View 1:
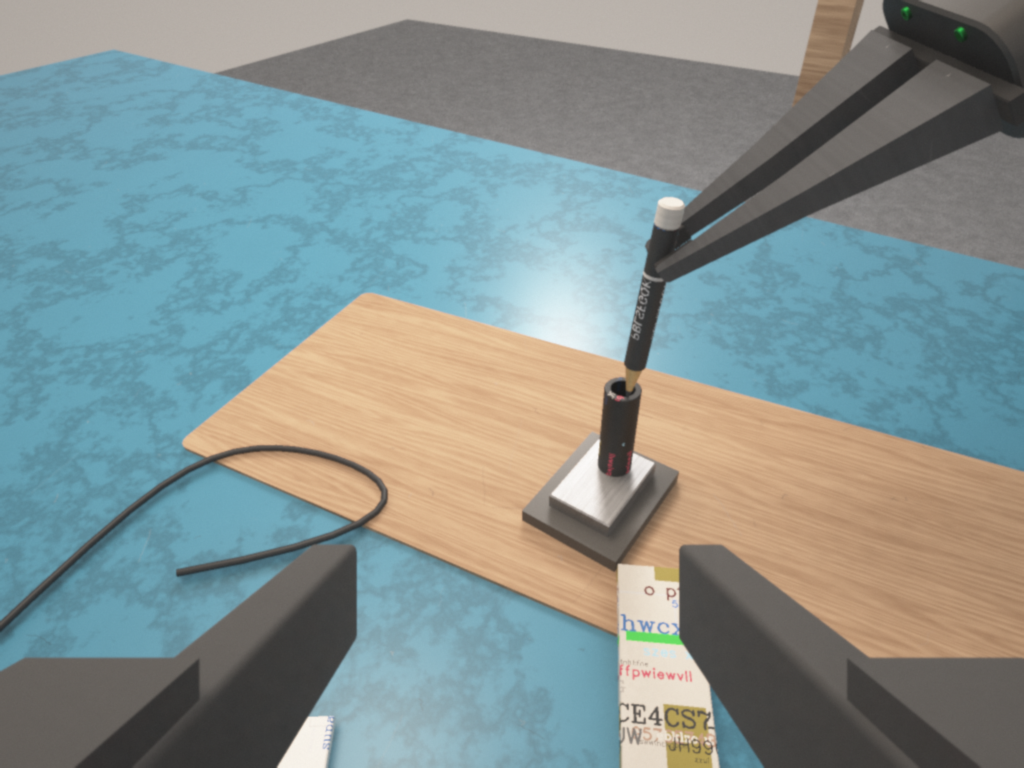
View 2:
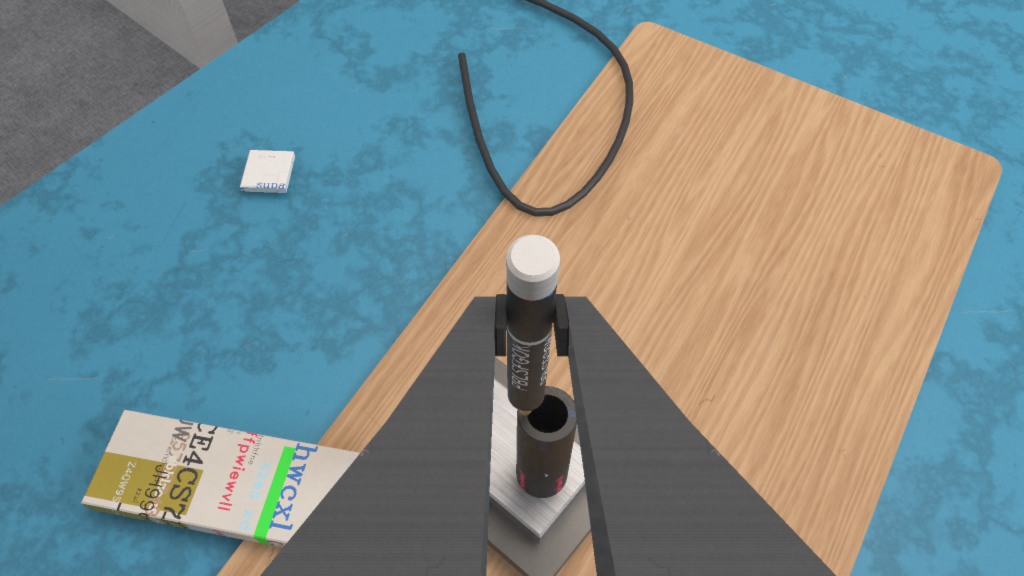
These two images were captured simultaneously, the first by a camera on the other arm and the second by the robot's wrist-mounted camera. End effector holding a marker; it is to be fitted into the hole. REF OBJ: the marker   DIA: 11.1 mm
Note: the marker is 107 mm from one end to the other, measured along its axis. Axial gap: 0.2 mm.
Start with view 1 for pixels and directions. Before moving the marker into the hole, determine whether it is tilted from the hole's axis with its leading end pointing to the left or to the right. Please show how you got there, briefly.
Leading end at (627, 397)
50 mm back along its center line: (645, 316)
If it were straight, that would be at (637, 316)
The difference has a component of 8.7 px to the right
At about 2.18 px/mm, that's 8.7 / 2.18 = 4.0 mm
Its rear end leans asin(4.0 / 50) = 5° that way, so its leading end points to the left
Answer: left
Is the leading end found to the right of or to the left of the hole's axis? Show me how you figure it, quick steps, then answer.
Leading end at (627, 397), hole at (623, 388)
Gap along the axis ≈ 0.2 mm
Pushed straight in, it lands at (627, 397)
Its miss has a component of 5.3 px to the right
Scale that way ≈ 1.95 px/mm
Offset = 5.3 / 1.95 = 2.7 mm
Answer: right
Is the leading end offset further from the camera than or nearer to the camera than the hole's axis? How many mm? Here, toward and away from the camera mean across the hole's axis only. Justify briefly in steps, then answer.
View 1: leading end at (627, 397), hole at (623, 388)
View 2: leading end at (524, 415), hole at (547, 413)
Let g be the gap along the axis, d the offset away from view 1's camera, and s the offset to the right in view 1
s ≈ 2.7 mm
In view 1 it looks -4.2 mm out along the axis: 0.77 g + 0.64 d = -4.2
In view 2 it looks -7.2 mm across the axis (right is positive): 0.99 d - 0.17 s = -7.2
Solving: g = 0.2 mm, d = -6.8 mm
Answer: nearer, 6.8 mm
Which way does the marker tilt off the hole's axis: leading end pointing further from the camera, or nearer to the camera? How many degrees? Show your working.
If it were straight, the marker would be seen about 49° from end-on
It's seen about 51° from end-on
Its rear end leans 51 - 49 = 2° further from the camera, so its leading end points nearer to the camera
Answer: nearer, 2°
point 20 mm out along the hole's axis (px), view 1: (626, 358)
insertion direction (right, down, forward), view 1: [0.02, 0.76, 0.64]
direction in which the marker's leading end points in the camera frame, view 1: [-0.06, 0.77, 0.64]
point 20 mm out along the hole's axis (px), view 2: (549, 387)
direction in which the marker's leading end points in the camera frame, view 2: [0.00, 0.45, 0.90]
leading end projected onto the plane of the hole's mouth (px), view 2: (524, 415)
